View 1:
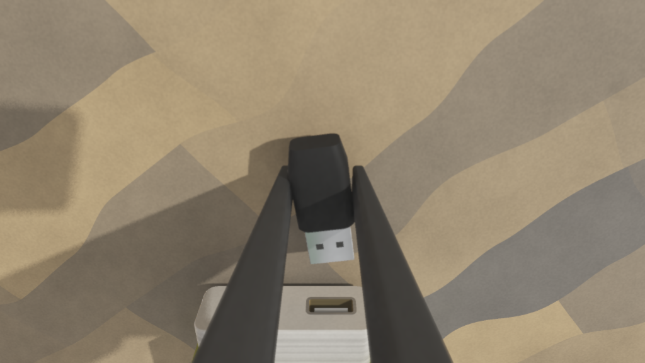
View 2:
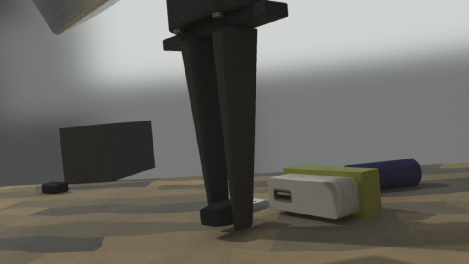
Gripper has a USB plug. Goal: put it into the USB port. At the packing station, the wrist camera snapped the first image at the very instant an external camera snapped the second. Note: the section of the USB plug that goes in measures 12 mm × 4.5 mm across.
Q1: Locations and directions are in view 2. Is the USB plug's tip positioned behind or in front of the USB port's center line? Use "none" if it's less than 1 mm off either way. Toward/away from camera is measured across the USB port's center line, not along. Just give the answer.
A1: none
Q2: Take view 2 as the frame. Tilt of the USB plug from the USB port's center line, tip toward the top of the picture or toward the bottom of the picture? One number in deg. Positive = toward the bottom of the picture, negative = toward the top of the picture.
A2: -1.7
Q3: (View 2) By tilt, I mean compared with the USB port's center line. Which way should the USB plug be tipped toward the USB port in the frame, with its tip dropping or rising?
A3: dropping
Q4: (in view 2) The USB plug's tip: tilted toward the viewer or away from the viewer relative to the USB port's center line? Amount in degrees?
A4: Away, 7.4°
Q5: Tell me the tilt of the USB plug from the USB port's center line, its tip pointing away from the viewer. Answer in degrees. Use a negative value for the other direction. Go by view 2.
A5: 7.4
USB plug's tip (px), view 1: [332, 257]
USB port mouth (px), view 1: [331, 305]
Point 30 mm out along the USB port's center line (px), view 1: [332, 218]
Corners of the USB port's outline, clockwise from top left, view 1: [309, 299], [352, 299], [353, 312], [308, 312]
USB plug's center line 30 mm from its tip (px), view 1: [317, 158]
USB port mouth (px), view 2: [282, 195]
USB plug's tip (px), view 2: [258, 203]
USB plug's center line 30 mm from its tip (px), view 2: [215, 215]
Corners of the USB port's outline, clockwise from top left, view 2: [274, 189], [290, 191], [291, 201], [274, 199]
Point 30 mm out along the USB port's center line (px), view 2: [238, 206]
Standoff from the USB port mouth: 16.7 mm
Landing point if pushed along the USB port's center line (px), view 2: [282, 197]
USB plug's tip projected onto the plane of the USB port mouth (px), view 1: [331, 302]
